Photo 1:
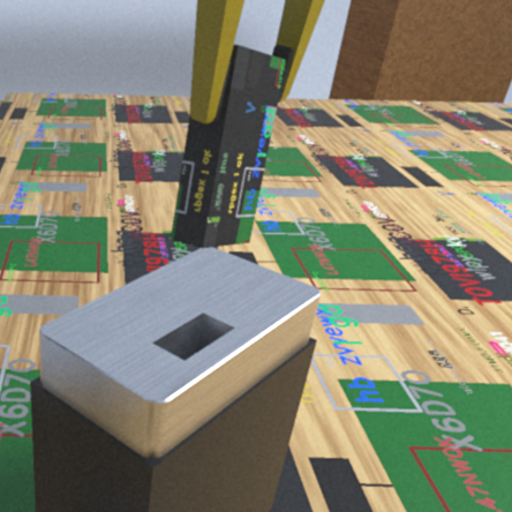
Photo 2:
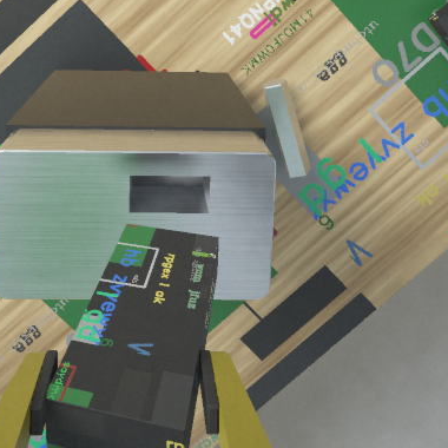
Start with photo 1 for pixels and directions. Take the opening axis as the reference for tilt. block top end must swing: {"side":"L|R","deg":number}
{"side":"L","deg":2}
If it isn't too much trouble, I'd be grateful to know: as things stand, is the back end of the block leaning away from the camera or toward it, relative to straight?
Away
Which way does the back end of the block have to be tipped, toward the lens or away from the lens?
Toward the lens
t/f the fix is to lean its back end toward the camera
true
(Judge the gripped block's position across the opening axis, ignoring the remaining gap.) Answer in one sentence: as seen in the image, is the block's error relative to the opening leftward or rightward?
Its error is rightward.
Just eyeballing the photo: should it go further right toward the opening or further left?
It should go further left.
